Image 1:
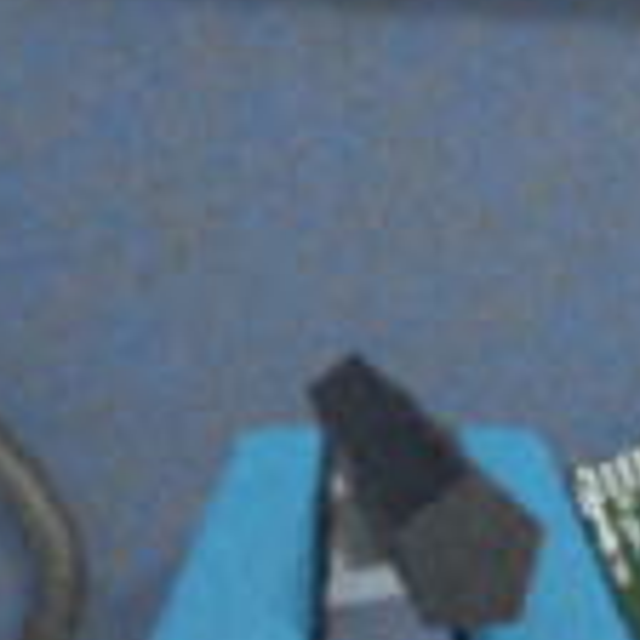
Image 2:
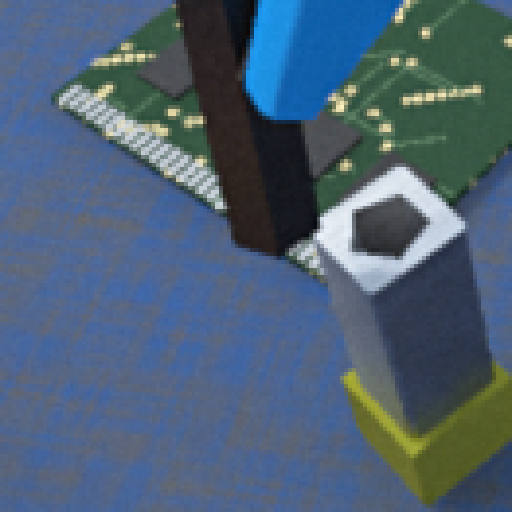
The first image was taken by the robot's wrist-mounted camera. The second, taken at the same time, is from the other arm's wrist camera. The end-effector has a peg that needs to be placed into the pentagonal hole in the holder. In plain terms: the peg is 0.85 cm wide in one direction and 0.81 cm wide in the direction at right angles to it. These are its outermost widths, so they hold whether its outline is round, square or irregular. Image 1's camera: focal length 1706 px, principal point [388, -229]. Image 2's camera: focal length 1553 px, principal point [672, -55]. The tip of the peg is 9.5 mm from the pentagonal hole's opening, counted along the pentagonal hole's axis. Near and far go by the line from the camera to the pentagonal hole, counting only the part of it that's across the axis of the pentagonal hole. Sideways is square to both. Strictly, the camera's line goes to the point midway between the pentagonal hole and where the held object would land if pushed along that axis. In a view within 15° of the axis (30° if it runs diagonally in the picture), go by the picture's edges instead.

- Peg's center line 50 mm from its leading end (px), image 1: [448, 526]
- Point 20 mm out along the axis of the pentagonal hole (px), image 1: [368, 550]
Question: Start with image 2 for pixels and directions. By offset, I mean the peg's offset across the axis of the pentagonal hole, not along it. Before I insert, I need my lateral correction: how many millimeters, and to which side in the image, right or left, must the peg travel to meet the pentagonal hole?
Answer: 10.2 mm, right
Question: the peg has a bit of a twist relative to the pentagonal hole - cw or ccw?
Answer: cw
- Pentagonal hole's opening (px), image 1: [370, 524]
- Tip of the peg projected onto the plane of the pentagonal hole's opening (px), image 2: [297, 284]
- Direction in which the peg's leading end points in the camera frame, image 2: [0.02, 0.84, 0.55]
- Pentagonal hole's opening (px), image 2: [387, 227]
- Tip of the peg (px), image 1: [353, 403]
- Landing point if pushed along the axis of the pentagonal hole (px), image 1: [355, 399]
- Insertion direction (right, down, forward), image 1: [0.00, 0.31, 0.95]
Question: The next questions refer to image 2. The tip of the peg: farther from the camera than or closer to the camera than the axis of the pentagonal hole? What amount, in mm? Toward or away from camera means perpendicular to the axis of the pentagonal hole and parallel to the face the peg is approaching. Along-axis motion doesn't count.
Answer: Closer, 3.4 mm
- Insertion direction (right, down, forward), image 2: [0.03, 0.73, 0.68]
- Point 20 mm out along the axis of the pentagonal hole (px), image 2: [353, 100]
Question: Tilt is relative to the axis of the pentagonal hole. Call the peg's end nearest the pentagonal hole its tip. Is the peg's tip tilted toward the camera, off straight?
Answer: Yes.
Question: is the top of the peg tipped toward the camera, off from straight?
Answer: no
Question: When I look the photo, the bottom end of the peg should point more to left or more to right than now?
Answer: right
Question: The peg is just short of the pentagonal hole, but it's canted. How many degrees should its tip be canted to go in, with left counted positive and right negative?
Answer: -4°
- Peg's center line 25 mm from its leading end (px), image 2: [231, 20]
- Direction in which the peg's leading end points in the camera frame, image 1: [-0.13, 0.21, 0.97]
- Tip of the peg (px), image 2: [277, 227]
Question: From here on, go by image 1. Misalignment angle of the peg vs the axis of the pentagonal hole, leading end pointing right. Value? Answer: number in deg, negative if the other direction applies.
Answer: -8
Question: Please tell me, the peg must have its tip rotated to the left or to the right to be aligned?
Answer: To the right.
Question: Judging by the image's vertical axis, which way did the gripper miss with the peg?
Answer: Up
